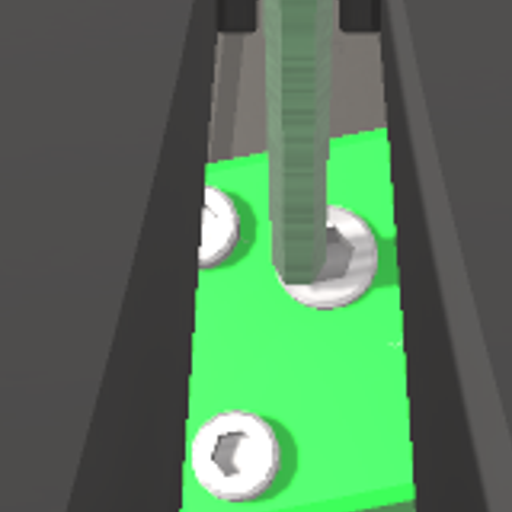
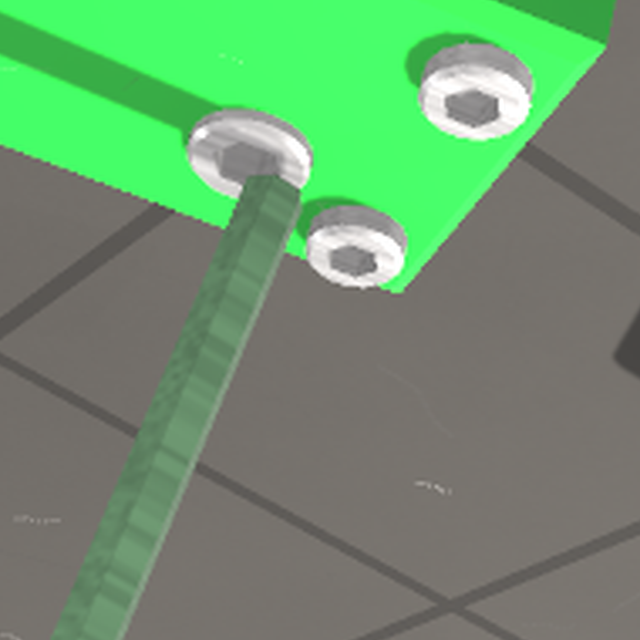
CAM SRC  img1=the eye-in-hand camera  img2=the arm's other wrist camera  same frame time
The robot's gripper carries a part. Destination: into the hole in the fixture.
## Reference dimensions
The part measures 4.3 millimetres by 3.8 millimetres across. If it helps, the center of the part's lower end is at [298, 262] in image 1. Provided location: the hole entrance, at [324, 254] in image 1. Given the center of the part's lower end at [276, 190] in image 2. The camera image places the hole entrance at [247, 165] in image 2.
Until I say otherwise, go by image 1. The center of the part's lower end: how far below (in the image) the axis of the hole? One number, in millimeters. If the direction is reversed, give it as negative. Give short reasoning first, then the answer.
Leading end at [298, 262], hole at [324, 254]
Gap along the axis ≈ 1.5 mm
Pushed straight in, it lands at [300, 267]
Its miss has a component of 12.5 px toward the bottom of the picture
Scale that way ≈ 12.53 px/mm
Offset = 12.5 / 12.53 = 1.0 mm
Final answer: 1.0
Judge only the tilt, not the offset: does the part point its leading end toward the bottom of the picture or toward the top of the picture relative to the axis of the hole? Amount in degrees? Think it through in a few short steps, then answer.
Leading end at [298, 262]
30 mm back along its center line: [298, 91]
If it were straight, that would be at [257, 154]
The difference has a component of 63.2 px toward the top of the picture
At about 14.38 px/mm, that's 63.2 / 14.38 = 4.4 mm
Its back end leans asin(4.4 / 30) = 8° that way, so its leading end points toward the bottom of the picture
Final answer: 8° down
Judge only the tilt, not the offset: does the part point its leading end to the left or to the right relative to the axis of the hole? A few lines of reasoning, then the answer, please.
Leading end at [298, 262]
30 mm back along its center line: [298, 91]
If it were straight, that would be at [257, 154]
The difference has a component of 40.2 px to the right
At about 14.85 px/mm, that's 40.2 / 14.85 = 2.7 mm
Its back end leans asin(2.7 / 30) = 5° that way, so its leading end points to the left
Final answer: Left
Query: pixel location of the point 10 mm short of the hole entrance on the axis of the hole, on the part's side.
[314, 221]
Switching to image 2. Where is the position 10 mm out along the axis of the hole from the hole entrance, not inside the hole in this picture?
[215, 292]
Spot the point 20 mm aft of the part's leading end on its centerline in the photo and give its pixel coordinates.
[165, 453]
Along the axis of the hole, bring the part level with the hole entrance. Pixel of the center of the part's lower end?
[280, 171]
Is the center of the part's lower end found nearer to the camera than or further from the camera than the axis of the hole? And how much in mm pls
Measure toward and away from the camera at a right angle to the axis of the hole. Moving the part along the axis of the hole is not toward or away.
0.1 mm nearer
